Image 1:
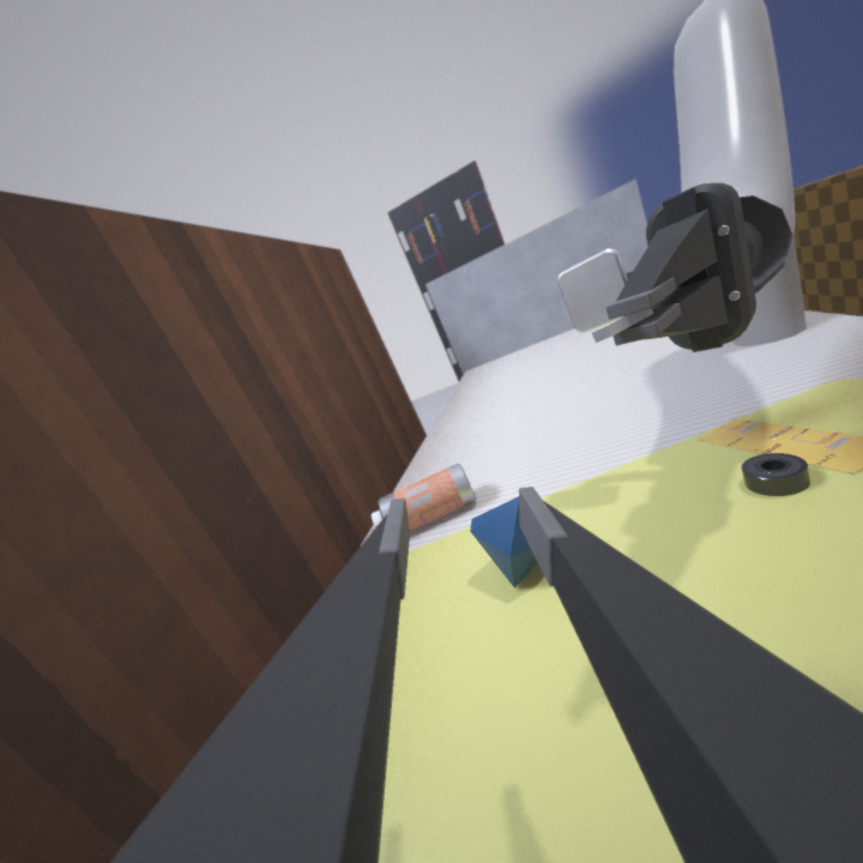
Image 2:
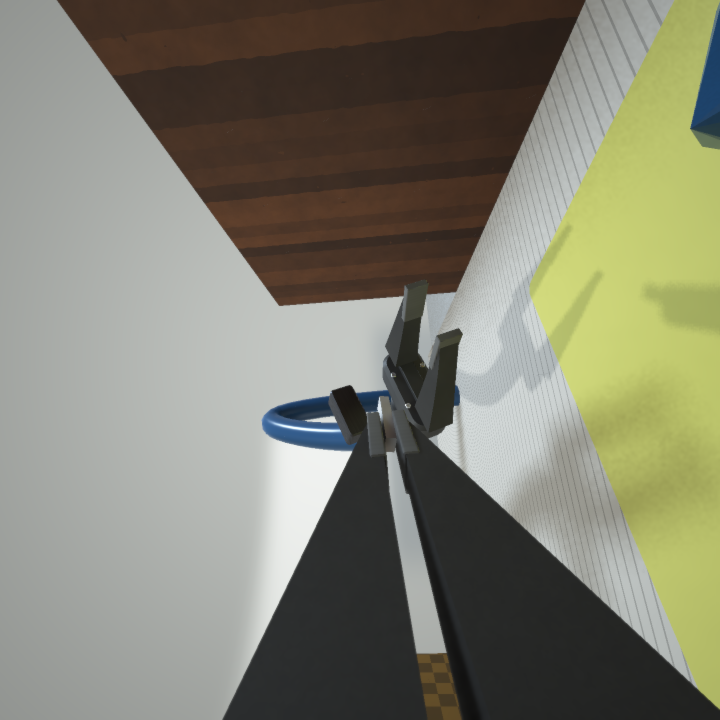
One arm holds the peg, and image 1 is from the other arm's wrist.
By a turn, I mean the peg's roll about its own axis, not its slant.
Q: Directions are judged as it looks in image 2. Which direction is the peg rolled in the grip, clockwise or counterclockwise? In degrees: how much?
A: 11 degrees clockwise

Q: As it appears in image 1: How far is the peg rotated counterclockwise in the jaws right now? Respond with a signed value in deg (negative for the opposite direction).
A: 11

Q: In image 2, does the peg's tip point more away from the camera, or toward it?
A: Away
